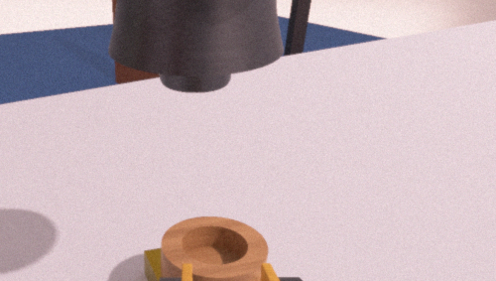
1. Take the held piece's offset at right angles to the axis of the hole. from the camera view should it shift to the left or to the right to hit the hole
to the right
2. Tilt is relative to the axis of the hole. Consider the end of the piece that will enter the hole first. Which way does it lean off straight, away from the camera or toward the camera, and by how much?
Away from the camera, 4°
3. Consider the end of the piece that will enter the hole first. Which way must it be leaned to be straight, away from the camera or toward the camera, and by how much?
Toward the camera, 4°
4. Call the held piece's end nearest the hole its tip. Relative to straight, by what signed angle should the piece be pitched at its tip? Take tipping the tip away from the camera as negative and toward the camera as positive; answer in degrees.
+4°
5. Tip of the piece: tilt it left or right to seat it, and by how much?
Left by 2°
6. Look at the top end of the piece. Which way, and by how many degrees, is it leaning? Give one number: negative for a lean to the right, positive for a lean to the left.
+2°
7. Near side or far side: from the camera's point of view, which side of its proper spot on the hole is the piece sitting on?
Far side
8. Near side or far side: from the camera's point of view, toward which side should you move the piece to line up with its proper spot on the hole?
Near side
